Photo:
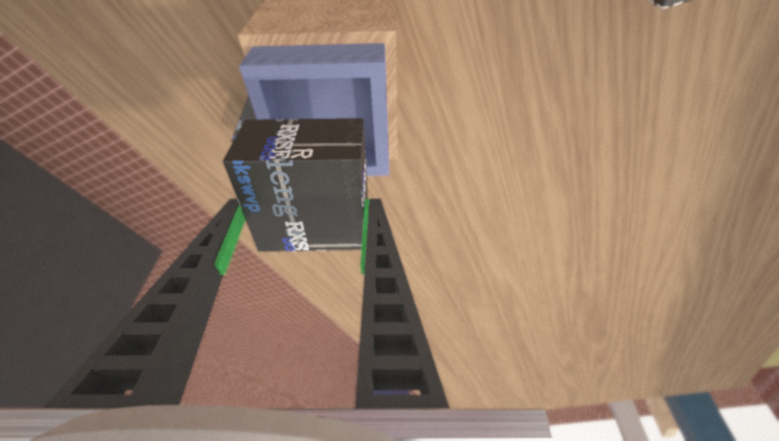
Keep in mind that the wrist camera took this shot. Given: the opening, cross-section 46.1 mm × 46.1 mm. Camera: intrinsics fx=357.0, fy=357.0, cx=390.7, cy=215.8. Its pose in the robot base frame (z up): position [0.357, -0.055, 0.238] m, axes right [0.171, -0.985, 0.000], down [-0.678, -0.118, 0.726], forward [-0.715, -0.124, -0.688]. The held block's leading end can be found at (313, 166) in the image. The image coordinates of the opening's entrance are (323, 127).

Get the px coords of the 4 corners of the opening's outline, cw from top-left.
(258, 80), (370, 77), (376, 166), (285, 168)
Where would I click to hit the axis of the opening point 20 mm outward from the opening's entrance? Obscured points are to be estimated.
(317, 154)
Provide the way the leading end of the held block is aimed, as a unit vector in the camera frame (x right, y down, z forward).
[-0.02, -0.69, 0.72]
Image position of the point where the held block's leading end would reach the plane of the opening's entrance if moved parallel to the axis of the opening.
(323, 123)
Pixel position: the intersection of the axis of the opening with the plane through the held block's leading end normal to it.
(313, 170)
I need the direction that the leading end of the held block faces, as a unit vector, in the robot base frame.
[-0.05, 0.02, -1.00]
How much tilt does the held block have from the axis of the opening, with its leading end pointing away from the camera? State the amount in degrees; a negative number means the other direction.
+3
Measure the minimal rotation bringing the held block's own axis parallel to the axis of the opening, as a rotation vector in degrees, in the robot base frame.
[-1, -3, 0]
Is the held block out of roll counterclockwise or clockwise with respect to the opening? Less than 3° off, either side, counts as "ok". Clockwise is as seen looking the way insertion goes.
ok
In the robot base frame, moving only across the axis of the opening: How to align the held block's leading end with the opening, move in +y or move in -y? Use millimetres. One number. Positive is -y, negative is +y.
0.0
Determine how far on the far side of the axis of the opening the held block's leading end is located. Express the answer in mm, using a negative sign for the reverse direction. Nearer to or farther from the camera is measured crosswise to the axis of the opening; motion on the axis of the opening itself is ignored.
-2.0
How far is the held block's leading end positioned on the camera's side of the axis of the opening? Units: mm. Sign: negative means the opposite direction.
+2.0
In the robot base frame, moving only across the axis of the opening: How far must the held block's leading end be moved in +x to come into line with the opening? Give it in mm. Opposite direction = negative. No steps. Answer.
-2.0
